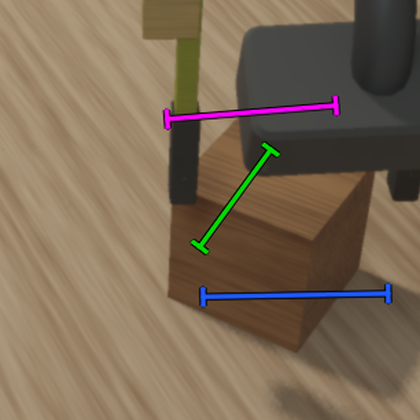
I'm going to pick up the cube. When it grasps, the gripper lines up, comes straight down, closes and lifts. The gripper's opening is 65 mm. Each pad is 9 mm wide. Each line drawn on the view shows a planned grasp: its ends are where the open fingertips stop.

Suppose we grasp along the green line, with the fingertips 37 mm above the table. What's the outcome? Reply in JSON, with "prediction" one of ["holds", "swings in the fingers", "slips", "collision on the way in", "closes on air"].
{"prediction": "holds"}
